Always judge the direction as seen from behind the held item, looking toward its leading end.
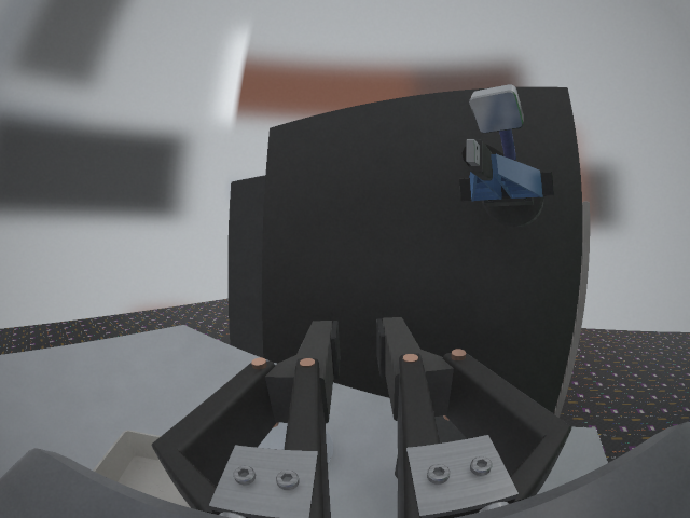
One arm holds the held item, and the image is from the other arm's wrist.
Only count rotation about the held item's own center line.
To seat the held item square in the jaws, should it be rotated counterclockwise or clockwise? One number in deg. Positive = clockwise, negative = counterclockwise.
6.5
